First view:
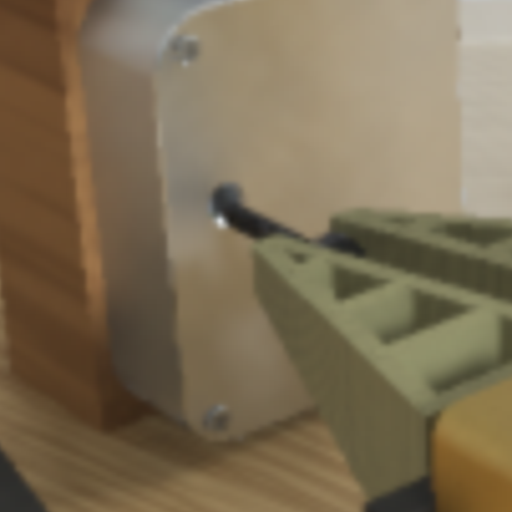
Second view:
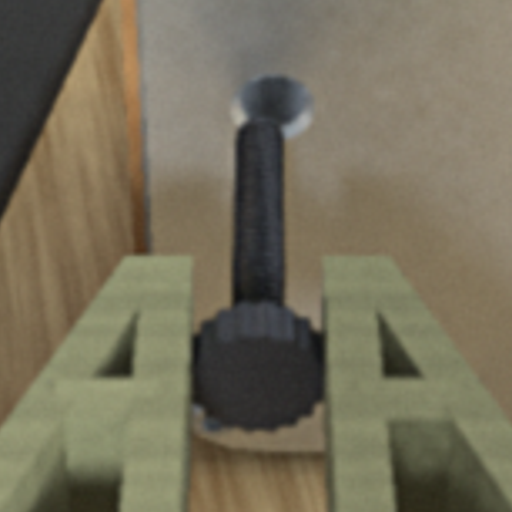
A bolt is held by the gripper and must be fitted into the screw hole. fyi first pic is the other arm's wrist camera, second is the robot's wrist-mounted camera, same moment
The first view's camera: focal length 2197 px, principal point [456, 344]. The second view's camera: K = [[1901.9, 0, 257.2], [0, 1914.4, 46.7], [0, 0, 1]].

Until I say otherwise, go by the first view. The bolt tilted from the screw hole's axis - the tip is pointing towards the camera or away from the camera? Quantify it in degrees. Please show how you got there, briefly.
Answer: Tip at [232, 213]
10 mm back along its center line: [271, 234]
If it were straight, that would be at [271, 233]
The difference has a component of 0.1 px towards the camera
At about 5.18 px/mm, that's 0.1 / 5.18 = 0.0 mm
Its back end leans asin(0.0 / 10) = 0° that way
So: 0°
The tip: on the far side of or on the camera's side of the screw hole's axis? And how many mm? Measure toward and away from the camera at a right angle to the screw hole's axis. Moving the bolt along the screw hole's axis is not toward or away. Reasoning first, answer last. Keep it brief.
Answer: The first view: tip at [232, 213], screw hole at [226, 203]
The second view: tip at [259, 135], screw hole at [273, 107]
Let g be the gap along the axis, d the offset away from the first view's camera, and s the offset downward in the first view
s ≈ 1.0 mm
In the first view it looks 1.4 mm out along the axis: 0.64 g + 0.77 d = 1.4
In the second view it looks -1.1 mm across the axis (right is positive): 0.78 d - 0.63 s = -1.1
Solving: g = 2.9 mm, d = -0.6 mm
So: camera's side, 0.6 mm
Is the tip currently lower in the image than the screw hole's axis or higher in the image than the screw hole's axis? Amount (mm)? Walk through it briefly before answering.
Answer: Tip at [232, 213], screw hole at [226, 203]
Gap along the axis ≈ 2.9 mm
Pushed straight in, it lands at [221, 208]
Its miss has a component of 6.8 px down in the image
Scale that way ≈ 6.65 px/mm
Offset = 6.8 / 6.65 = 1.0 mm
So: lower, 1.0 mm
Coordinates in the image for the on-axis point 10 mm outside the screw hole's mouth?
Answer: [265, 223]
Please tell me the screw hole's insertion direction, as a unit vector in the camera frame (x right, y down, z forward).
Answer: [-0.64, -0.34, 0.69]
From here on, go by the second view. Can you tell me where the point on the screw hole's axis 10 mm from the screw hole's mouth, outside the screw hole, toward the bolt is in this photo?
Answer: [273, 189]
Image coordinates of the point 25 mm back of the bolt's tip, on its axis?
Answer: [257, 366]
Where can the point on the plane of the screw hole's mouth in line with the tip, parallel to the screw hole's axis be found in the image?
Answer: [259, 112]
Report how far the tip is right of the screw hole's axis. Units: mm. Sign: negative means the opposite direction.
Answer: -1.1
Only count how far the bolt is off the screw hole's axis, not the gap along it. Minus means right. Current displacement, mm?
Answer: 1.1 mm
